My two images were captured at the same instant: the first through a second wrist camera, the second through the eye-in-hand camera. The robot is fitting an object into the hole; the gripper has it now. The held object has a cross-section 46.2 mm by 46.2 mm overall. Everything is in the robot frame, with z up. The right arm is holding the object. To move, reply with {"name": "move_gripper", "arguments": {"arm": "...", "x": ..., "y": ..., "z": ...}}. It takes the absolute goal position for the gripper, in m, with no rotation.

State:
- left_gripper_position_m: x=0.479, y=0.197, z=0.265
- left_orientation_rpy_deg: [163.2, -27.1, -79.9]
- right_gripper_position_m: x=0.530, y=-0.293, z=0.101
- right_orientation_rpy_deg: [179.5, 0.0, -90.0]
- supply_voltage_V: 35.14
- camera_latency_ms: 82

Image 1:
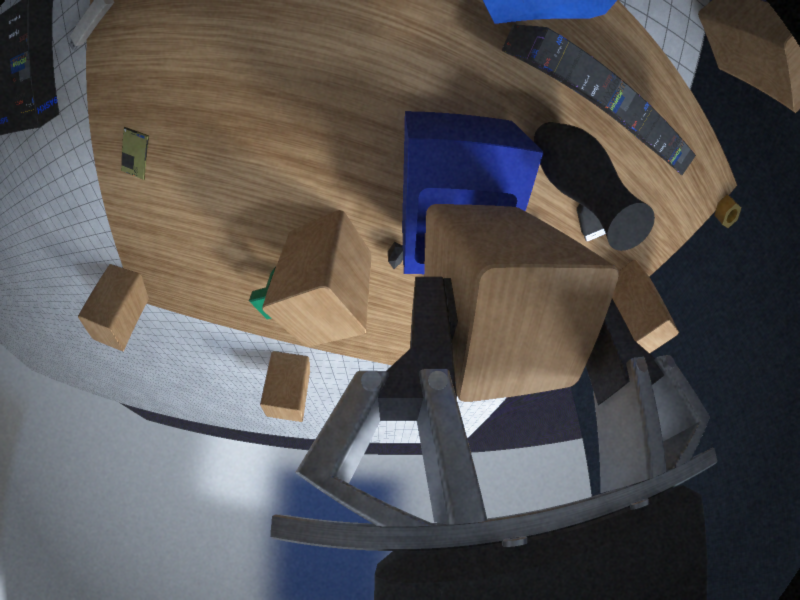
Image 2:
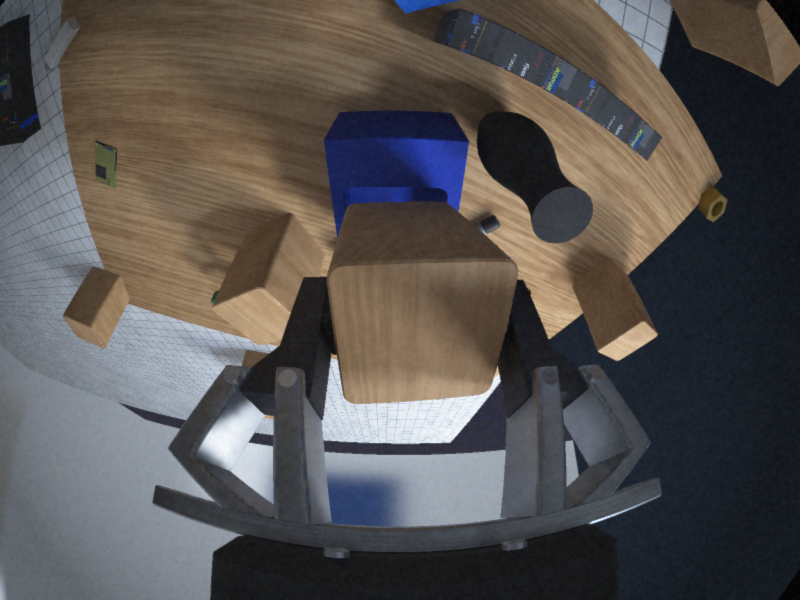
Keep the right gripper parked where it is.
{"name": "move_gripper", "arguments": {"arm": "right", "x": 0.530, "y": -0.293, "z": 0.101}}
